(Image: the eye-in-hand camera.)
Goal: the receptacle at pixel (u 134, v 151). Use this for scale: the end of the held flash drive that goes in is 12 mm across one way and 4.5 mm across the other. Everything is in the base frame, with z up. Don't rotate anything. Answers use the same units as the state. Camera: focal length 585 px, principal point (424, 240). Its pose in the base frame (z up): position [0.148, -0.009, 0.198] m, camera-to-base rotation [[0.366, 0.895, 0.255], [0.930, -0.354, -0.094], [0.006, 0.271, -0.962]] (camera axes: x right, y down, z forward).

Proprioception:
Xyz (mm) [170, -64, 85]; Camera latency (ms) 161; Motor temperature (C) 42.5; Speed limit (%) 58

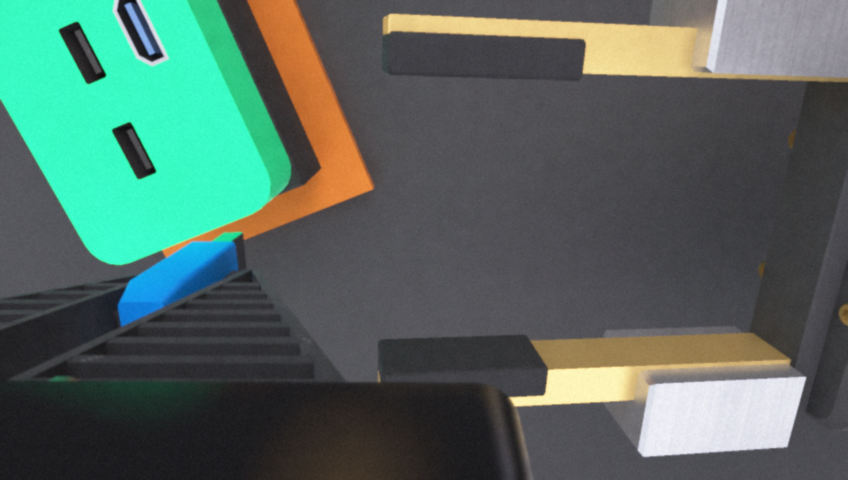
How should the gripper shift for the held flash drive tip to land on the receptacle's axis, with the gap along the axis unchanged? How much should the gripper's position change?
[-30, -14, 0]
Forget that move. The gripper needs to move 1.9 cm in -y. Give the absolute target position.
[170, -83, 85]
